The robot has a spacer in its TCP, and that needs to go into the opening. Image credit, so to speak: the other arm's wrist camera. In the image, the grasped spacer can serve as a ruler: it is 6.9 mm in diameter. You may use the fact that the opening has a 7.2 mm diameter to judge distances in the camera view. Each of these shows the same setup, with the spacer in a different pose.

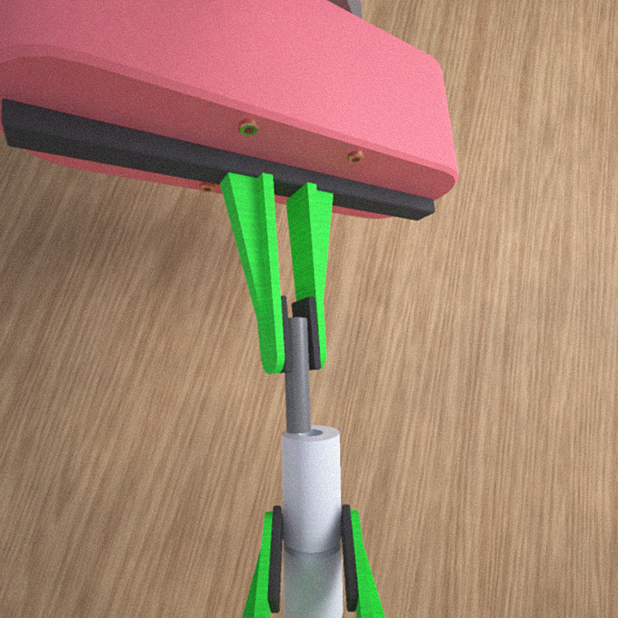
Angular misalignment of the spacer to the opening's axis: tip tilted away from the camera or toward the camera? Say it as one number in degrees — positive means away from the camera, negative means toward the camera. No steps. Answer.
-5
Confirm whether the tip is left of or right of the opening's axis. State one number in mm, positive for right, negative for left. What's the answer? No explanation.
-3.2
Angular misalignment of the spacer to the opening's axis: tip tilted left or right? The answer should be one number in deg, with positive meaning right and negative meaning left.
1
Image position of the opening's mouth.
[310, 432]
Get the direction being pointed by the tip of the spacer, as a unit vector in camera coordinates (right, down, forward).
[0.04, 0.99, -0.14]
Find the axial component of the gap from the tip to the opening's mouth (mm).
1.1

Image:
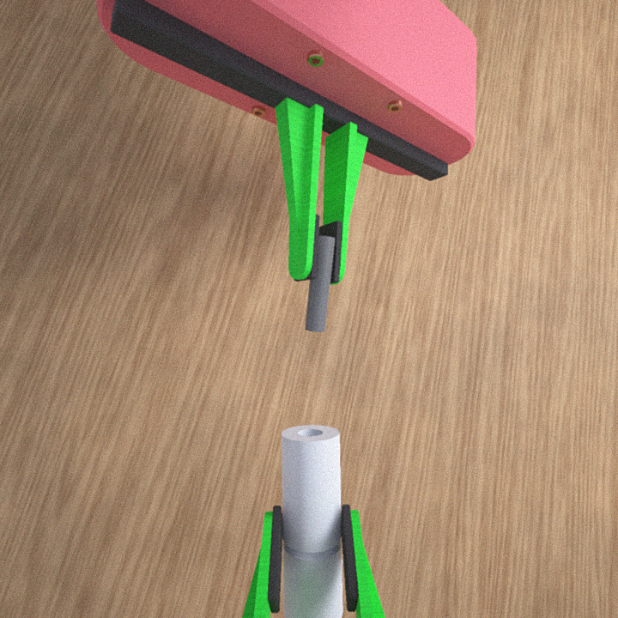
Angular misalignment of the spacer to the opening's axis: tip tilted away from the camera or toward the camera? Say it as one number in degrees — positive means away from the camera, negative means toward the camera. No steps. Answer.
8
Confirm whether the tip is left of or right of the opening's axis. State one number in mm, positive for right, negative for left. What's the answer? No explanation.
1.8
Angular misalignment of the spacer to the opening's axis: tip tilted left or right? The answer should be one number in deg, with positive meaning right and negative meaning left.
-7
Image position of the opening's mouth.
[310, 432]
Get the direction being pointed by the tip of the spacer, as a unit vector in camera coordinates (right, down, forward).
[-0.10, 0.99, 0.10]
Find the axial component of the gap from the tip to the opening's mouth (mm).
28.6

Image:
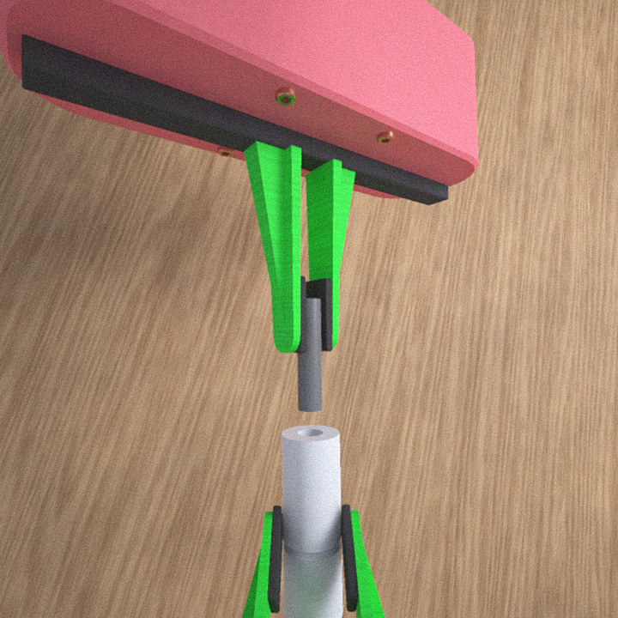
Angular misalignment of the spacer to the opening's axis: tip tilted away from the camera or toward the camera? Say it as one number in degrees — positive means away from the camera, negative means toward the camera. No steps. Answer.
0
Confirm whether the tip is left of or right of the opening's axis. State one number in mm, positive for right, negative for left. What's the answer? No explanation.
0.0
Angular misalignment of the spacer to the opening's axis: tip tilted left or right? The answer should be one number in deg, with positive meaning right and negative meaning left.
0
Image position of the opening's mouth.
[310, 432]
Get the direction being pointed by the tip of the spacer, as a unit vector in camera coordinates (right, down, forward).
[0.02, 1.00, -0.04]
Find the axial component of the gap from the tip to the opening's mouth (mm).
6.5

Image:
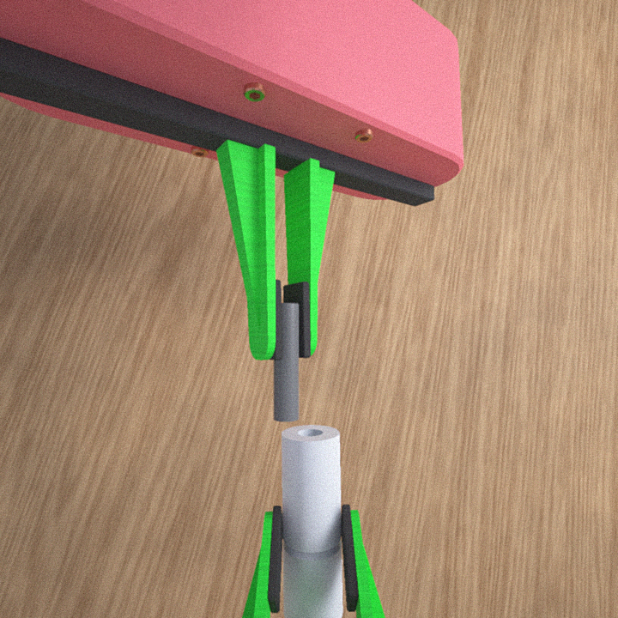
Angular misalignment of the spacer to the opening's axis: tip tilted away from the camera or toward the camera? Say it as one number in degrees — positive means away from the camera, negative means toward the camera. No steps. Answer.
0
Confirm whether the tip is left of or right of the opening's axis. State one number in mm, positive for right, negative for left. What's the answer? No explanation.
-6.7
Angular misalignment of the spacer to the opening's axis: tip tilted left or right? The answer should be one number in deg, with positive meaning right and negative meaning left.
-1
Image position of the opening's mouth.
[310, 432]
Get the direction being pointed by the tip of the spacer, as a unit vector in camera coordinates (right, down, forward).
[0.00, 1.00, -0.04]
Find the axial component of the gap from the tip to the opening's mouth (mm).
5.0

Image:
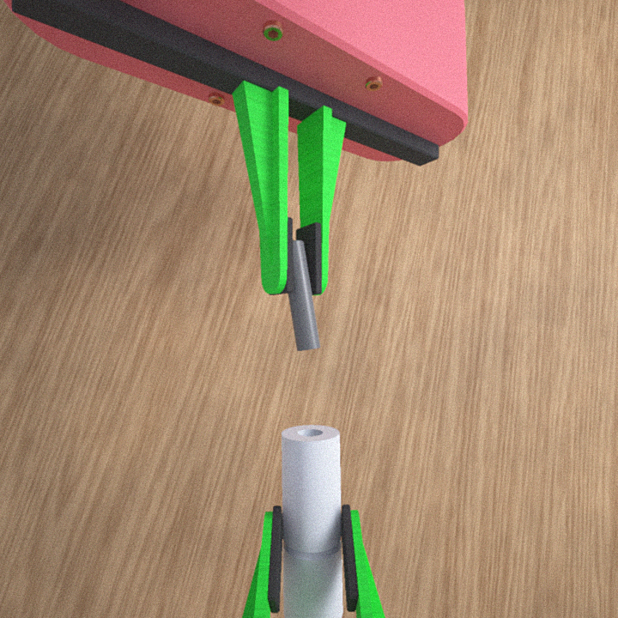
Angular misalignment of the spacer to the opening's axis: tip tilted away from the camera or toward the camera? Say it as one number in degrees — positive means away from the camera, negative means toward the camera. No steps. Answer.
0
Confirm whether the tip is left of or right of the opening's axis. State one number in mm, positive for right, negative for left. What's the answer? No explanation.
-0.1
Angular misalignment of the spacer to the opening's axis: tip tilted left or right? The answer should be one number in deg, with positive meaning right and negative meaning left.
8
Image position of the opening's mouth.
[310, 432]
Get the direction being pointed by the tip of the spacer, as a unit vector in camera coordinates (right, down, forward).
[0.16, 0.99, -0.05]
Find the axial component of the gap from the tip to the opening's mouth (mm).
23.4

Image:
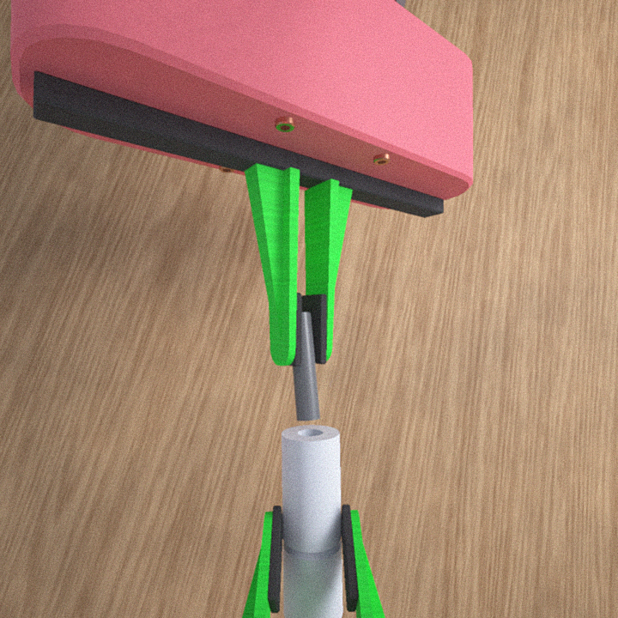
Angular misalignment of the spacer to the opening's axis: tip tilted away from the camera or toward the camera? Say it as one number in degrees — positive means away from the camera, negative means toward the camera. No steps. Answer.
-8
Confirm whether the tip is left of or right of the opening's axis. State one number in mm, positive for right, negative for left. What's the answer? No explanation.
-0.5
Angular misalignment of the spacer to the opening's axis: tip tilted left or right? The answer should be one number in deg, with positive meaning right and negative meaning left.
4
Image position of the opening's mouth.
[310, 432]
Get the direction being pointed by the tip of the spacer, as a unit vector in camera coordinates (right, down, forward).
[0.09, 0.98, -0.18]
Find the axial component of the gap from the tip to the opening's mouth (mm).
2.9
